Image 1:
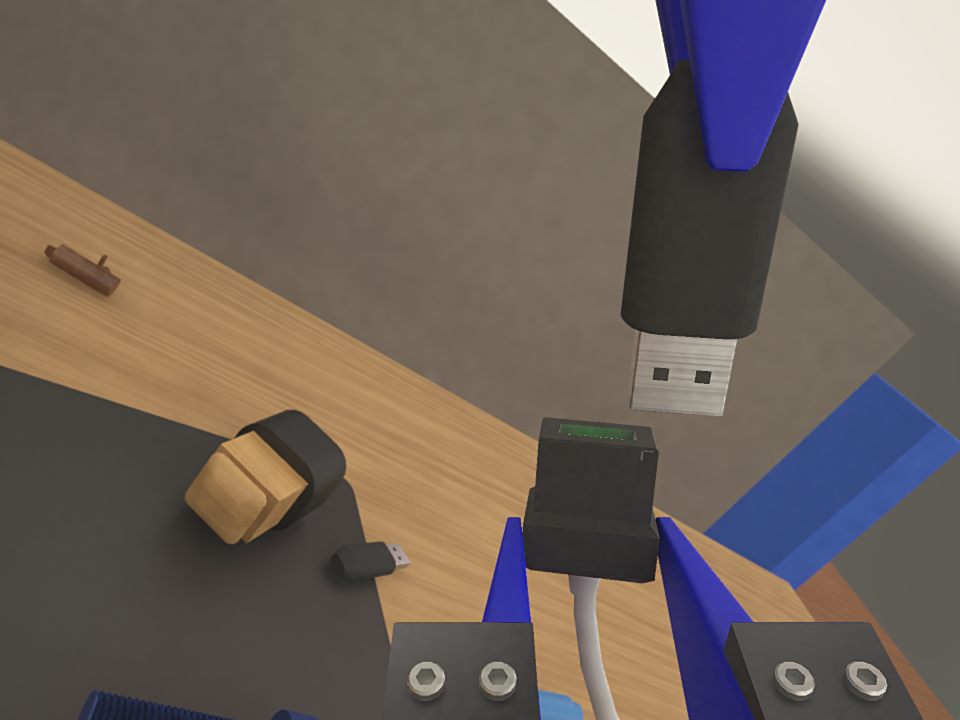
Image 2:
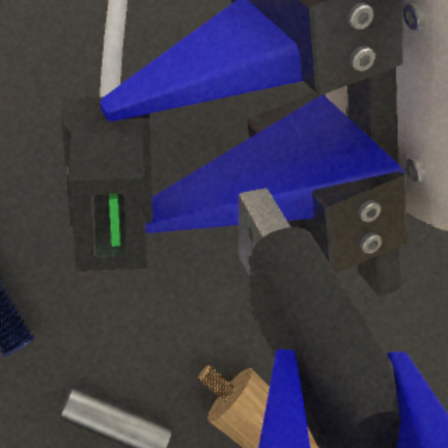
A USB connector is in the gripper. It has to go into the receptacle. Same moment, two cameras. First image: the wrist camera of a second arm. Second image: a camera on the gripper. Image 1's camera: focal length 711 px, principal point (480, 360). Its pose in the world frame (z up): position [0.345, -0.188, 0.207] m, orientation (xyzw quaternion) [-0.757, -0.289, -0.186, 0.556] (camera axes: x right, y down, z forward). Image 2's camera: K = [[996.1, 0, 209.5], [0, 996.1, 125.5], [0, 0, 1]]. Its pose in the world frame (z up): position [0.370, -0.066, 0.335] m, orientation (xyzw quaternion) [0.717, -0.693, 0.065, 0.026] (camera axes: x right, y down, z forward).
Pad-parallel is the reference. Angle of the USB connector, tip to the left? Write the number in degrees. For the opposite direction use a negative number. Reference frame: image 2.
17

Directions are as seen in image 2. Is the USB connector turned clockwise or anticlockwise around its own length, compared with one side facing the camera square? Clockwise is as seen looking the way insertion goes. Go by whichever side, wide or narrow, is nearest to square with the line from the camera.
clockwise

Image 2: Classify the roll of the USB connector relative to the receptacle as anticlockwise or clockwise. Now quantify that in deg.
anticlockwise, 2°

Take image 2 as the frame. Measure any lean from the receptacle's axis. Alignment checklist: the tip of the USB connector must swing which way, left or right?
right

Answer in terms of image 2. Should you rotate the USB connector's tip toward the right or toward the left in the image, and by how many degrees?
Toward the right, 12°

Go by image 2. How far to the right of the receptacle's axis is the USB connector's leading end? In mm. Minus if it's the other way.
22.1

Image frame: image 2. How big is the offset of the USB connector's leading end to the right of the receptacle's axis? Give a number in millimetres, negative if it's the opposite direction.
22.1

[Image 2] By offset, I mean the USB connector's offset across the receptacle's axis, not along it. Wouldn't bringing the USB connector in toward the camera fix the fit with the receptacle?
No

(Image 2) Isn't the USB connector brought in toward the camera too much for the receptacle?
Yes

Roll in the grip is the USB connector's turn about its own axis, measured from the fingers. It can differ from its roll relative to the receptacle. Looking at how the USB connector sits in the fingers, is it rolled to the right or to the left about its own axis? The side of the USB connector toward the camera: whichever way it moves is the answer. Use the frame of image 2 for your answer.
left
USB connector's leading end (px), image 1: (673, 406)
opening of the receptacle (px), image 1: (597, 431)
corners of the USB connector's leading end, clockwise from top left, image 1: (627, 394), (716, 401), (722, 418), (629, 410)
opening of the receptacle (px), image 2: (109, 226)
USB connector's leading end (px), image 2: (252, 222)
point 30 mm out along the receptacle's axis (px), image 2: (109, 362)
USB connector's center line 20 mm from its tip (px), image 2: (301, 311)
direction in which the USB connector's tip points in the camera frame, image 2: [-0.29, -0.51, 0.81]
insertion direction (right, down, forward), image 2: [-0.09, -0.53, 0.84]
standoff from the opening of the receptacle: 11.8 mm
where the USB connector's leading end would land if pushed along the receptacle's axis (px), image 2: (243, 176)
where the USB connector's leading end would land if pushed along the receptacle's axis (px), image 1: (663, 487)

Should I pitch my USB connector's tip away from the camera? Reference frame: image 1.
No.

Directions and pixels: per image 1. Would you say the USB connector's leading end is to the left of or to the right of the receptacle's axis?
right

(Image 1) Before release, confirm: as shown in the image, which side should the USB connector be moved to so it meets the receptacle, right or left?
Left
